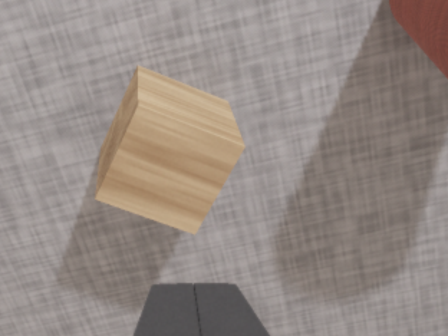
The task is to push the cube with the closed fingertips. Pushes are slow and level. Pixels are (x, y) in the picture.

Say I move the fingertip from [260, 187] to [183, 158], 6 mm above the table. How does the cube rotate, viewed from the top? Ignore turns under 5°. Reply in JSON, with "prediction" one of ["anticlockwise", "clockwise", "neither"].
{"prediction": "clockwise"}
